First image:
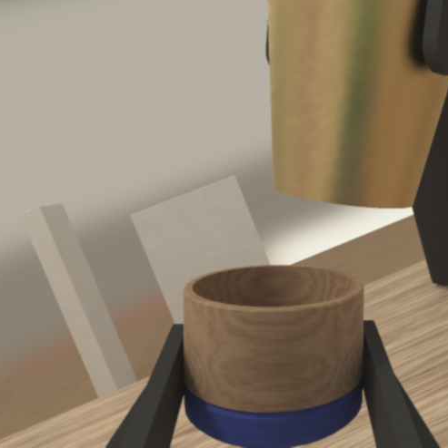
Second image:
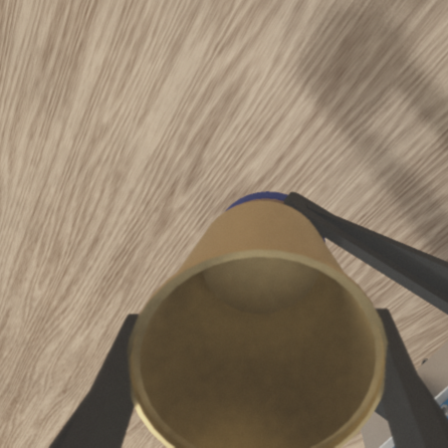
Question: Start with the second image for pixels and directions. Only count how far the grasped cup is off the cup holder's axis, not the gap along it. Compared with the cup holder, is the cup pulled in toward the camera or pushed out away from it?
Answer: Pulled in
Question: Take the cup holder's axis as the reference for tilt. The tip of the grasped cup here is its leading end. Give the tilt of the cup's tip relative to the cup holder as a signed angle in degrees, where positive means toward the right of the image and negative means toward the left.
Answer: -6°
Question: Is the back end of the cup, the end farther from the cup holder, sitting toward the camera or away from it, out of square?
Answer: Toward the camera
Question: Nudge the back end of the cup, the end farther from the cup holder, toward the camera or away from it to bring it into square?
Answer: Away from it
